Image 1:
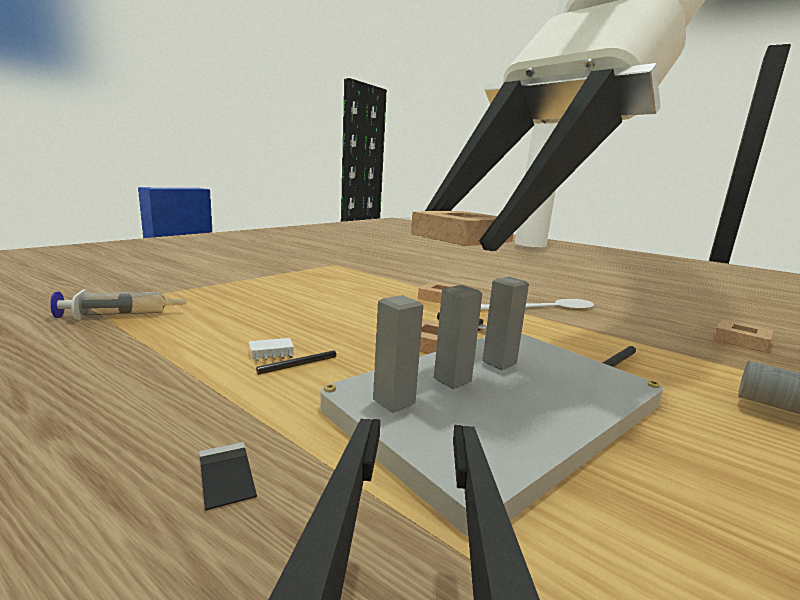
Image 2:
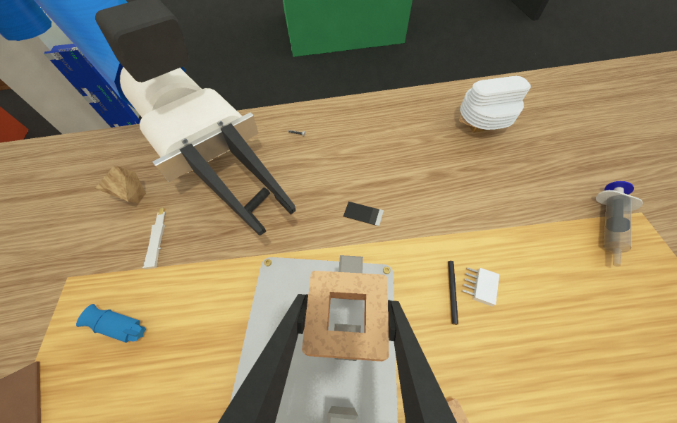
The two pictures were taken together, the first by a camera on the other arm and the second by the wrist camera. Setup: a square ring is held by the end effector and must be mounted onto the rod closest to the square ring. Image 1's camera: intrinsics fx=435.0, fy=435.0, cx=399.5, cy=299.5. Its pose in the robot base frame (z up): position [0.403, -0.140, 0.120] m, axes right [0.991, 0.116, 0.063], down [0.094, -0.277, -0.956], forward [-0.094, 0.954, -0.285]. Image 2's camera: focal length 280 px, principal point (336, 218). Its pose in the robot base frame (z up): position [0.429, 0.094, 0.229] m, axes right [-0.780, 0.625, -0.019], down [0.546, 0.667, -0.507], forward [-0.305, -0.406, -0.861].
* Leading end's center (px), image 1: (461, 238)
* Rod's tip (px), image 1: (462, 288)
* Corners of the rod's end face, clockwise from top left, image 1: (446, 287), (461, 284), (478, 290), (463, 293)
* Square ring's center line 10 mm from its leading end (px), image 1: (463, 217)
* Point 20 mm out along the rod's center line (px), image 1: (466, 250)
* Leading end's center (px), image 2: (346, 316)
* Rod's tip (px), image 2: (347, 338)
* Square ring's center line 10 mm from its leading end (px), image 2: (347, 312)
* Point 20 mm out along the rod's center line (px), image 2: (347, 332)
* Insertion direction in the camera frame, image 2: [0.02, 0.51, 0.86]
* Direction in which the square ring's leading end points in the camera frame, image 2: [0.02, 0.51, 0.86]
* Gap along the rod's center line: 26.6 mm
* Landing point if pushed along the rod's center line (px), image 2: (346, 326)
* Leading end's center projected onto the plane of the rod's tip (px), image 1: (455, 290)

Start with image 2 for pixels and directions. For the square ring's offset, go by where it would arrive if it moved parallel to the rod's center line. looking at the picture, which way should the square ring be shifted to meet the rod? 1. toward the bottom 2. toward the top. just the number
1

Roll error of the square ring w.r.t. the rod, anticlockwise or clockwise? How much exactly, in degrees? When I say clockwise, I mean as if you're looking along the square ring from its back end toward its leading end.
0 degrees

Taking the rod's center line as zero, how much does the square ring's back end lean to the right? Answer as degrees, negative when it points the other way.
0

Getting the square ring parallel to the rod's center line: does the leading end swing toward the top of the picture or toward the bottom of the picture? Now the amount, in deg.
0 degrees

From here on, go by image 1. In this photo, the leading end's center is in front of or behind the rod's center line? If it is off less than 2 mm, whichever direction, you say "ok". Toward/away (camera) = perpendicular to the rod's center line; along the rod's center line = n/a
In front
